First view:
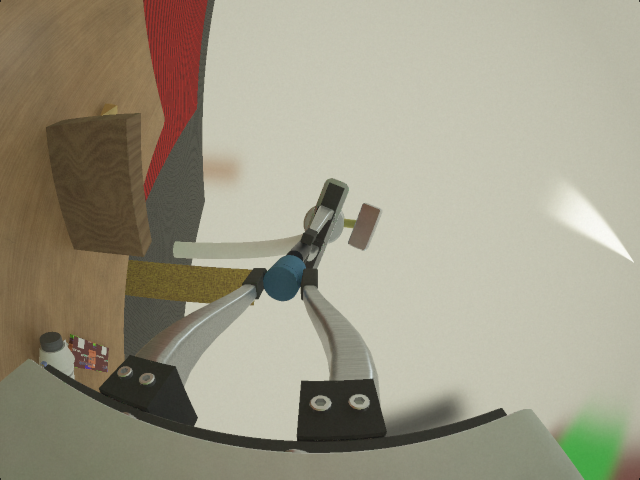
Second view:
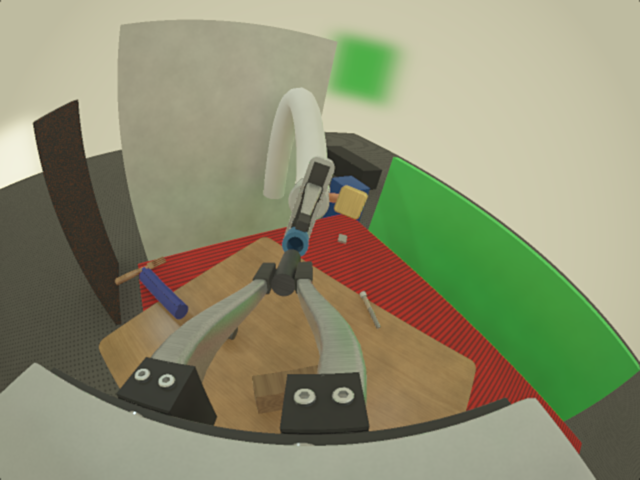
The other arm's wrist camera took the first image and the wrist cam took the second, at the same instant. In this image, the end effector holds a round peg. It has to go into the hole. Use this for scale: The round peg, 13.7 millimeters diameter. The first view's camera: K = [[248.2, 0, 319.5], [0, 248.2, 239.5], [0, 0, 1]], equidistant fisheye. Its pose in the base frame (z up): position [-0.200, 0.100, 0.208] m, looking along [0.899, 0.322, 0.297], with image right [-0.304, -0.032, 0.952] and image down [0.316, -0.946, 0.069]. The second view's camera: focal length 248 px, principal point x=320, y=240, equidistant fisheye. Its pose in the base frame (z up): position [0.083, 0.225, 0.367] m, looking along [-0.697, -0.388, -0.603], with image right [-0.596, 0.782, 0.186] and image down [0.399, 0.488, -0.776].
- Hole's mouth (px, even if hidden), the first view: x=290, y=270
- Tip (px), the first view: x=294, y=259
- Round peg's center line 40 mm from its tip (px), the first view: x=304, y=246
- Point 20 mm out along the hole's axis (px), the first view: x=297, y=261
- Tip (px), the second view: x=291, y=258
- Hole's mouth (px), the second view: x=295, y=245
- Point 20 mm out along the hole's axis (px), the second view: x=293, y=252
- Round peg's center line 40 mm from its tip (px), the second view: x=284, y=280
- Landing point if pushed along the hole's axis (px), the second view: x=294, y=249
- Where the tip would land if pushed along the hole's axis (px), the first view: x=285, y=269
